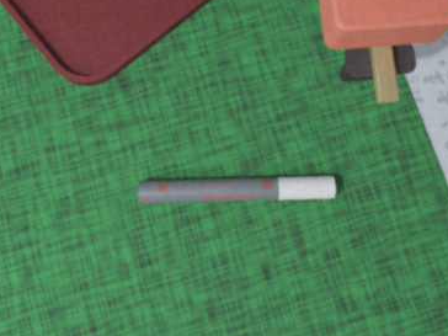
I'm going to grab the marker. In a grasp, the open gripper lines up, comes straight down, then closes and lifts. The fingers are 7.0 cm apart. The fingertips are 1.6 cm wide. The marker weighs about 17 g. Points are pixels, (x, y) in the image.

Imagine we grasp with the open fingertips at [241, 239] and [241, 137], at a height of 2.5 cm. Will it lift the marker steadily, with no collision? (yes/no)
no
